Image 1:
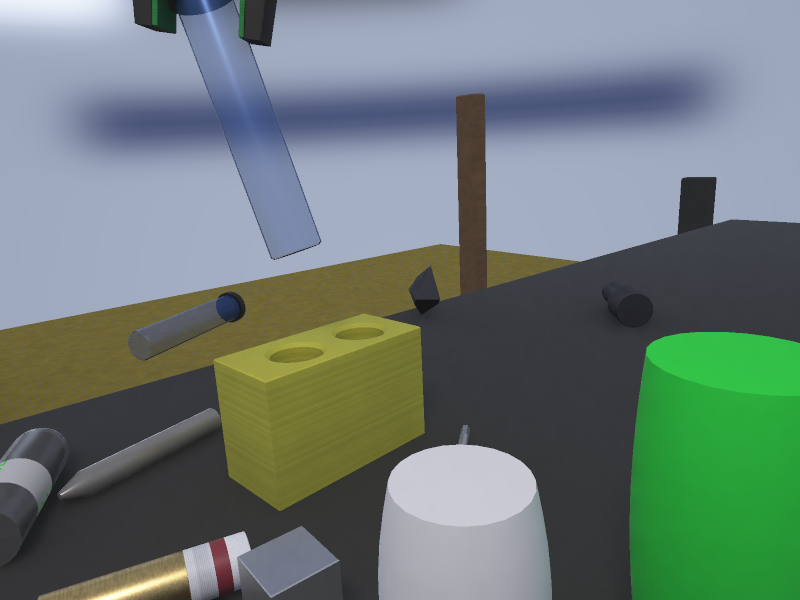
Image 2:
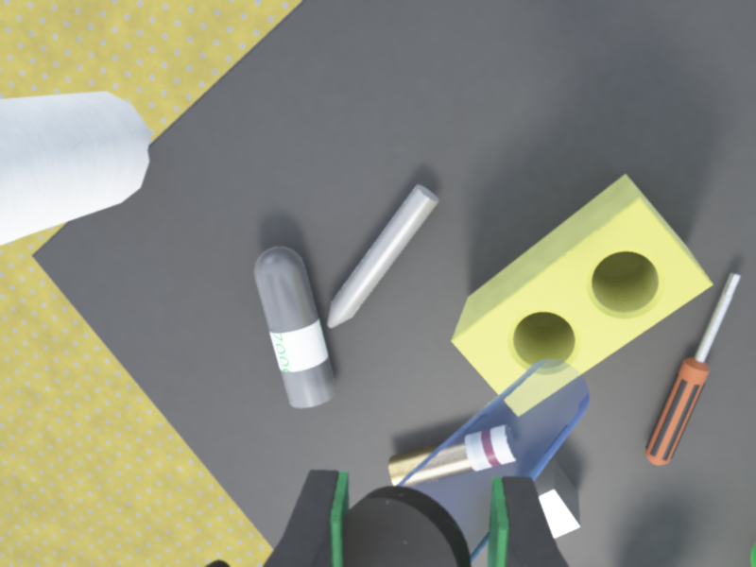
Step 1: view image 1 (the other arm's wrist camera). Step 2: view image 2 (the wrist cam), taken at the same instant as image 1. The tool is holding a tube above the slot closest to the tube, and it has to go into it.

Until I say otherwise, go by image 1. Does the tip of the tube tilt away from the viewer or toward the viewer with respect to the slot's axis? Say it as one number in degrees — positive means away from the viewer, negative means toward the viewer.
-8

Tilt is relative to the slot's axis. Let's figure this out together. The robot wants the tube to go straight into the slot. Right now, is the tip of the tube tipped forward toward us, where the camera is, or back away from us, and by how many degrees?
Forward toward us, 8 degrees.

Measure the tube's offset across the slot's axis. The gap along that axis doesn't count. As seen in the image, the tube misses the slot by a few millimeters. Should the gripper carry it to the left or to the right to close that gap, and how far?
To the left, 4.7 mm

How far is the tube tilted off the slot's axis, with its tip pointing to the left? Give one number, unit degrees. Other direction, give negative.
-15

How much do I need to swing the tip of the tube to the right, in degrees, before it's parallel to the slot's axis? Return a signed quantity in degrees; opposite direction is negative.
-15

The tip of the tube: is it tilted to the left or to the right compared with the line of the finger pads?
right
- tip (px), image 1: [297, 251]
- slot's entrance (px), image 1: [296, 351]
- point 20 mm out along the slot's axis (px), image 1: [292, 310]
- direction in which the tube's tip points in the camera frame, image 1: [0.32, 0.93, 0.16]
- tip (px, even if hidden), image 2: [555, 391]
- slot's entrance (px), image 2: [543, 342]
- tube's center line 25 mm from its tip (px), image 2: [533, 415]
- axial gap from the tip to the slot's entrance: 46.5 mm
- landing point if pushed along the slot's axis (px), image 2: [555, 342]
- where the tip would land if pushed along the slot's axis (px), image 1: [306, 350]
